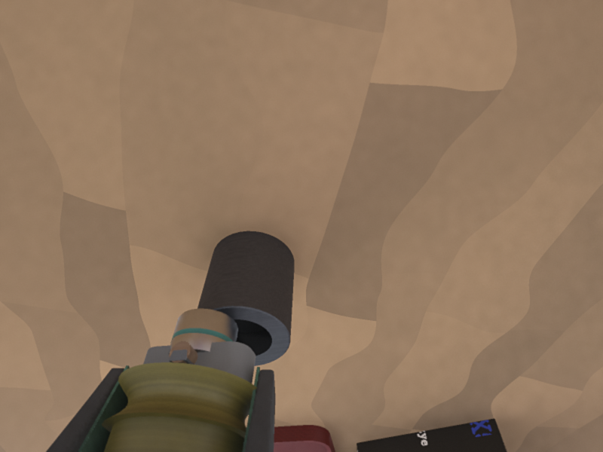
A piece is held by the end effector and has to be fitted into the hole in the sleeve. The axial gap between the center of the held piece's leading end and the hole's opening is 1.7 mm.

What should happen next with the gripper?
Swing the piece's tail end 9 degrees closer to the camera, pivoting on its tip. Move the piece 12.2 mm right and 8.3 mm farther from the camera. Then push it straight in.

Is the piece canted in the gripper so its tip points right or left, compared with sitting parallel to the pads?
right
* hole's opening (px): (240, 339)
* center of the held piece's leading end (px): (208, 323)
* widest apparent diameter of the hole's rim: 63 px
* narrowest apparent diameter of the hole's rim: 37 px
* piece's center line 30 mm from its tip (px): (187, 414)
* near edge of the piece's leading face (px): (210, 309)
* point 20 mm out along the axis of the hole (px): (232, 390)
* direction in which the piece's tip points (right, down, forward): [0.06, -0.74, 0.67]
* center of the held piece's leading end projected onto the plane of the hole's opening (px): (209, 319)
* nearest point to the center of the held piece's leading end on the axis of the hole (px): (240, 343)
